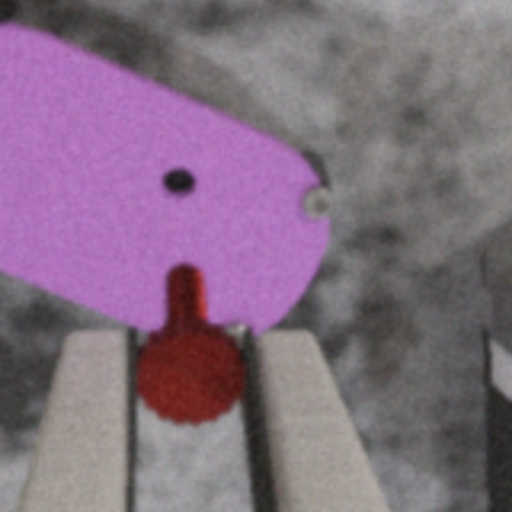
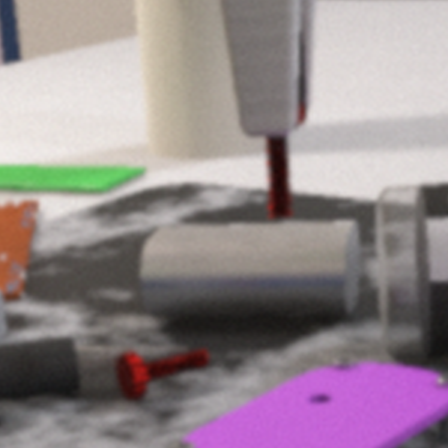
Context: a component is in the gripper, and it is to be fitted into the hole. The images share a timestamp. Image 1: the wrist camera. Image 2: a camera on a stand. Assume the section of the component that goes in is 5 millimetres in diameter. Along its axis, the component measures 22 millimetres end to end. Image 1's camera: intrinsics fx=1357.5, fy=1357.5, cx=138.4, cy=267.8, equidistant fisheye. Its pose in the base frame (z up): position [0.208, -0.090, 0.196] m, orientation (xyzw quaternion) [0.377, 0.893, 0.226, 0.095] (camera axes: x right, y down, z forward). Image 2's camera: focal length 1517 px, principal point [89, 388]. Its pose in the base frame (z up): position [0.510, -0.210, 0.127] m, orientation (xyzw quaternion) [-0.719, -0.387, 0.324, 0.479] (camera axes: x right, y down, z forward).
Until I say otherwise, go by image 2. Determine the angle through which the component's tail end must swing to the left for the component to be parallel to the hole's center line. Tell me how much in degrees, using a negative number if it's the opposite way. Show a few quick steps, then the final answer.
Tip at [280, 215]
10 mm back along its center line: [278, 167]
If it were straight, that would be at [278, 167]
The difference has a component of 0.0 px to the right
At about 4.98 px/mm, that's 0.0 / 4.98 = 0.0 mm
Its tail end leans asin(0.0 / 10) = 0° that way
=> 0
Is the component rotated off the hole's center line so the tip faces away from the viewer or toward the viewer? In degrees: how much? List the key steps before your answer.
If it were straight, the component would be seen about 77° from end-on
It's seen about 77° from end-on
Its tail end leans 77 - 77 = 0°
=> 0°
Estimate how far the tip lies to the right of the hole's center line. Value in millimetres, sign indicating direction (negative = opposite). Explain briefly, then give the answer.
Tip at [280, 215], hole at [319, 398]
Gap along the axis ≈ 40.3 mm
Pushed straight in, it lands at [291, 399]
Its miss has a component of 28.4 px to the left
Scale that way ≈ 4.74 px/mm
Offset = 28.4 / 4.74 = 6.0 mm
=> -6.0
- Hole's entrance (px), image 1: [178, 183]
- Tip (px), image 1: [184, 279]
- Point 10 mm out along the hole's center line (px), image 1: [180, 213]
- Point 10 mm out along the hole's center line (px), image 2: [317, 354]
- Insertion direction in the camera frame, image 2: [0.10, 0.94, 0.33]
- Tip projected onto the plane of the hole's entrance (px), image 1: [176, 146]
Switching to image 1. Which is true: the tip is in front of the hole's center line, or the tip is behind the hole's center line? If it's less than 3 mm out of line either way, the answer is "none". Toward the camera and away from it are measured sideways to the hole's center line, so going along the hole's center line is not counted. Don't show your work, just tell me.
In front
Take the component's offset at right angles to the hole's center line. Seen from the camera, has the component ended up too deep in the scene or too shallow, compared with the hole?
Too shallow
